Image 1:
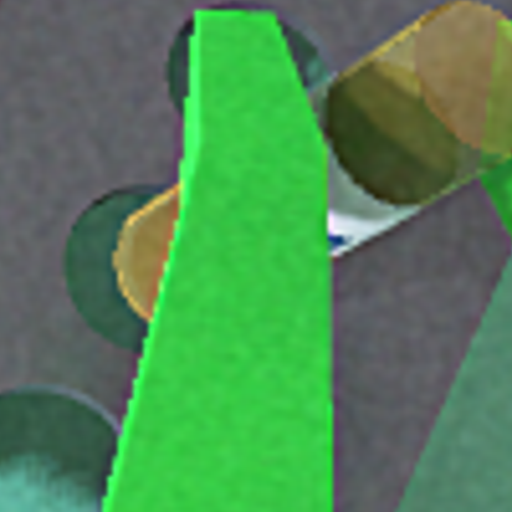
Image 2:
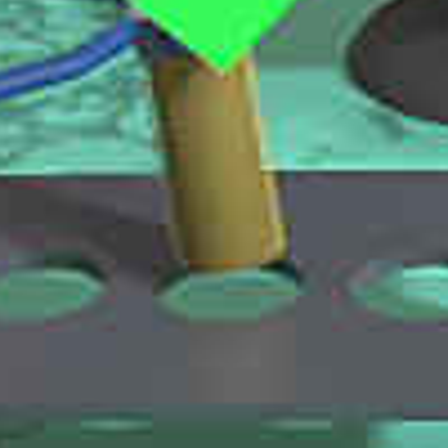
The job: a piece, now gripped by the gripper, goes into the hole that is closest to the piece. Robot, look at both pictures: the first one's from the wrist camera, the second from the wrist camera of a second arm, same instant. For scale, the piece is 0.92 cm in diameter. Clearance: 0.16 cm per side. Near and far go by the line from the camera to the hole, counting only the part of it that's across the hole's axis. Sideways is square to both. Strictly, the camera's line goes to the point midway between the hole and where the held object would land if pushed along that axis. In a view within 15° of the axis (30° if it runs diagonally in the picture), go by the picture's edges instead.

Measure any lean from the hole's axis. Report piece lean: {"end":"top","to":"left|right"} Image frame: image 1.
{"end":"top","to":"right"}
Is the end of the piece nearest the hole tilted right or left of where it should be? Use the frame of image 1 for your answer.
left
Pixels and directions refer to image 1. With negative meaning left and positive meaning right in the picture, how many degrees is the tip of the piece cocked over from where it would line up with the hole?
-16°
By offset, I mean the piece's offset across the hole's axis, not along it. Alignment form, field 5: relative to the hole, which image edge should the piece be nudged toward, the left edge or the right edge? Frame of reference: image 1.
Left edge
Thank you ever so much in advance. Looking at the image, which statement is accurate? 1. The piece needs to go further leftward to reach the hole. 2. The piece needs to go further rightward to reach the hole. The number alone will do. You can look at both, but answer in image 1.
1
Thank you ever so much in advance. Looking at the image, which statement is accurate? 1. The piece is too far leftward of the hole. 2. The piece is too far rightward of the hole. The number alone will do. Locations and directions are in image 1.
2
